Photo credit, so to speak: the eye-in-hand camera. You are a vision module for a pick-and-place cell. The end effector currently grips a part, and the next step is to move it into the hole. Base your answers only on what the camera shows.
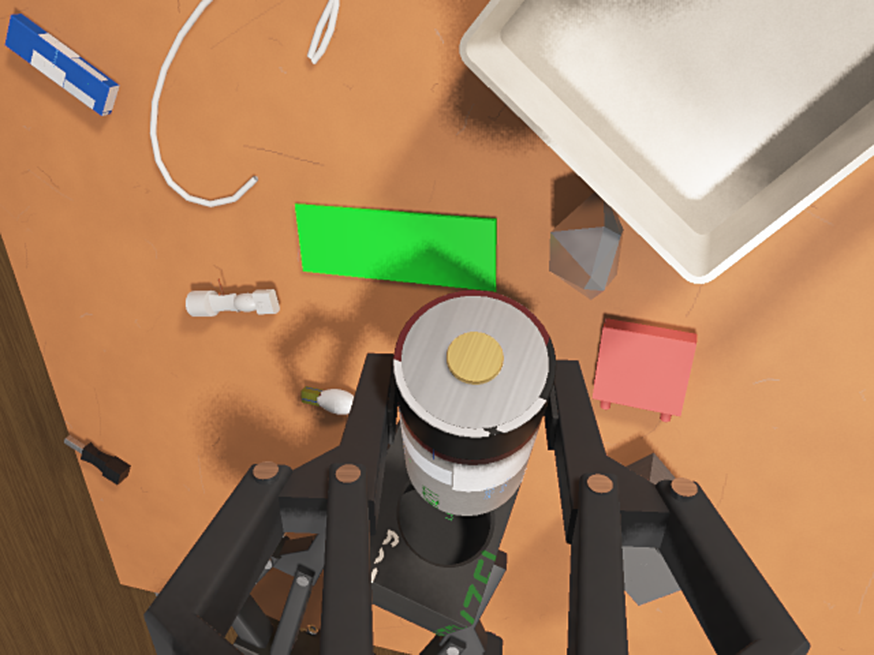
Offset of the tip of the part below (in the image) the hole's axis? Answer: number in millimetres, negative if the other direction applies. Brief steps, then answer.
Tip at (465, 456), hole at (446, 514)
Gap along the axis ≈ 64.2 mm
Pushed straight in, it lands at (411, 510)
Its miss has a component of 2.0 px up in the image
Scale that way ≈ 2.87 px/mm
Offset = 2.0 / 2.87 = 0.7 mm
Final answer: -0.7

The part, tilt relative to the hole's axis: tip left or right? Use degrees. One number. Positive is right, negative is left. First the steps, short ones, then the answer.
Tip at (465, 456)
50 mm back along its center line: (472, 381)
If it were straight, that would be at (533, 387)
The difference has a component of 58.1 px left
At about 4.41 px/mm, that's 58.1 / 4.41 = 13.2 mm
Its rear end leans asin(13.2 / 50) = 15° that way, so its tip points right
Final answer: 15

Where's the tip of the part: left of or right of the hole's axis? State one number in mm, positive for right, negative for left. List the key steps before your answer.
Tip at (465, 456), hole at (446, 514)
Gap along the axis ≈ 64.2 mm
Pushed straight in, it lands at (411, 510)
Its miss has a component of 35.2 px left
Scale that way ≈ 2.78 px/mm
Offset = 35.2 / 2.78 = 12.7 mm
Final answer: -12.7
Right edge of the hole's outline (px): (491, 517)
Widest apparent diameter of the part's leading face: 121 px
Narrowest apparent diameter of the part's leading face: 115 px
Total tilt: 15 deg
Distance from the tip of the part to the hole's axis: 12.7 mm
